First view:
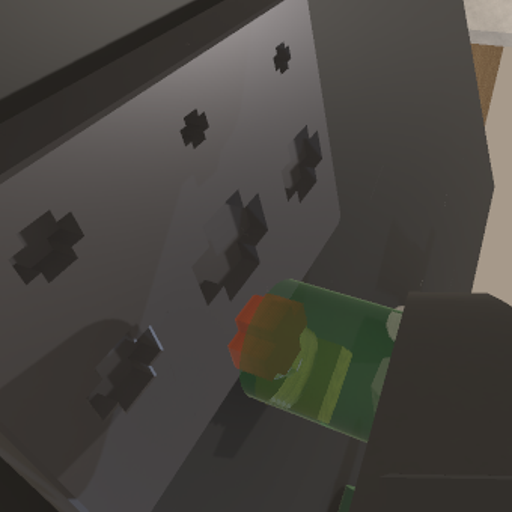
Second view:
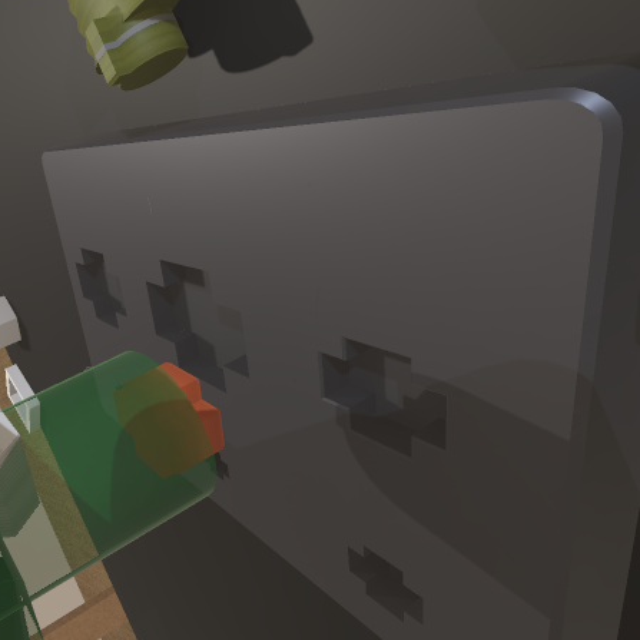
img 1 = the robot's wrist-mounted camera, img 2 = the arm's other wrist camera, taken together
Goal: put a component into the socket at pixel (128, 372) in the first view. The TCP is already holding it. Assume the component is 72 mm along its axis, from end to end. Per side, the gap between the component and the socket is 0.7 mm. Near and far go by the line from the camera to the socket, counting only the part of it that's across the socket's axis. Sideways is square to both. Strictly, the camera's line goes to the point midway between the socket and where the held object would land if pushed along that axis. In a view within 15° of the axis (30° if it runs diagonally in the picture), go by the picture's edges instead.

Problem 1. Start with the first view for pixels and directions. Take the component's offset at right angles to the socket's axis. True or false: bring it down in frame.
True

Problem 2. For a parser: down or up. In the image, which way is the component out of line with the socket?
up

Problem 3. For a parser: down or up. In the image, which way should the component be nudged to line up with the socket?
down

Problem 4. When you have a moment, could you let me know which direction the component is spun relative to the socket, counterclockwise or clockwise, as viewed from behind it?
Clockwise

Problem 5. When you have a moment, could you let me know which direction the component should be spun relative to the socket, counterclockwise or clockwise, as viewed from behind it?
Counterclockwise

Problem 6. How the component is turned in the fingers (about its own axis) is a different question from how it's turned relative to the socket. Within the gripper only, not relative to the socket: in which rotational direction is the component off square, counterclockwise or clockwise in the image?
Counterclockwise

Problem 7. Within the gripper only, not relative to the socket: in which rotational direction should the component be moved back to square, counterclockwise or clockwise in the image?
Clockwise

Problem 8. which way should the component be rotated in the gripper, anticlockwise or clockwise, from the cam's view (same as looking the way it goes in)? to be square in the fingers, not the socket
clockwise

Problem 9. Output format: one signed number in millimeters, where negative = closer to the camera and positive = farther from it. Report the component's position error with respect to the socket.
5.4
